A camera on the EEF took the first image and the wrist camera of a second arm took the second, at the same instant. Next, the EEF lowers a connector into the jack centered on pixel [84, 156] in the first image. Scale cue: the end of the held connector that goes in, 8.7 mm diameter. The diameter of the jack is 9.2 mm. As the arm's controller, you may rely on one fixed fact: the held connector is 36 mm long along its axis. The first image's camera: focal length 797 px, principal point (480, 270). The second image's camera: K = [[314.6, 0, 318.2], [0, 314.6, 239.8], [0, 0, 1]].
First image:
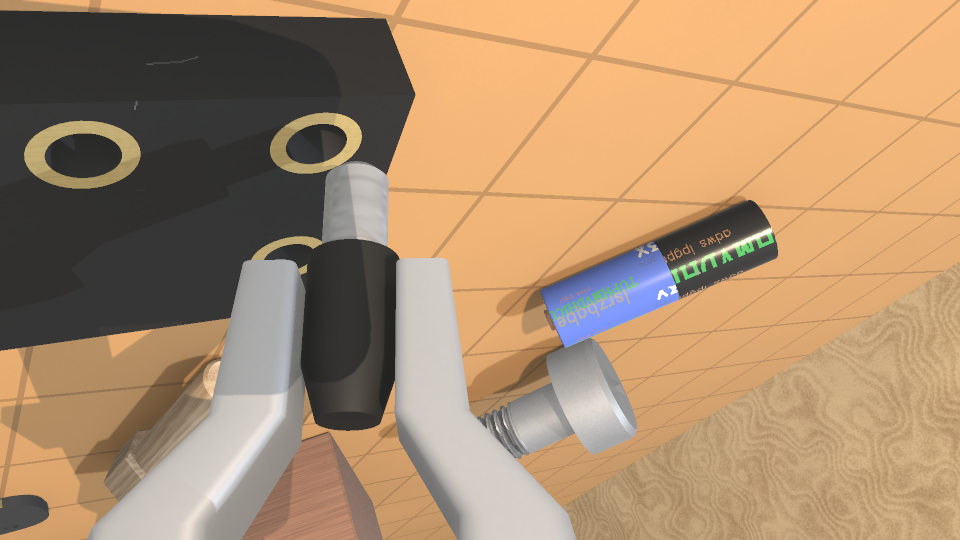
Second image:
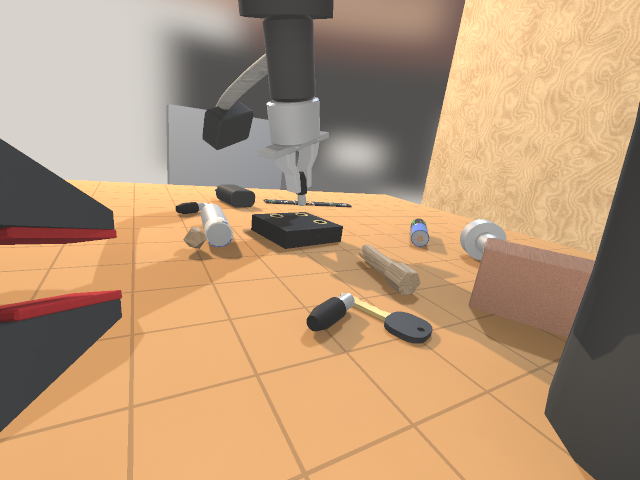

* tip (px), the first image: (357, 173)
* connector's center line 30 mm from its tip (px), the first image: (349, 376)
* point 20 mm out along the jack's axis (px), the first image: (103, 285)
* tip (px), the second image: (302, 205)
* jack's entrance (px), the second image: (276, 215)
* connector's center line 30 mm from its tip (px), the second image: (300, 178)
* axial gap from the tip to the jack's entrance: 9.3 mm
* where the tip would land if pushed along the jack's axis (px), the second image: (301, 213)
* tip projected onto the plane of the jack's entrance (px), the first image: (341, 123)
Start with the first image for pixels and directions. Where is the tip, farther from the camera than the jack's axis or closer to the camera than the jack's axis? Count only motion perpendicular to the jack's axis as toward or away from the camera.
farther
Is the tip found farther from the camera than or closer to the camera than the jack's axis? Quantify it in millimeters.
farther, 2.7 mm
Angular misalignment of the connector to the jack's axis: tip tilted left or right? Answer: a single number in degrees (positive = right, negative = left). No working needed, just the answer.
17
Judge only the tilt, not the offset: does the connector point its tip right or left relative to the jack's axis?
right
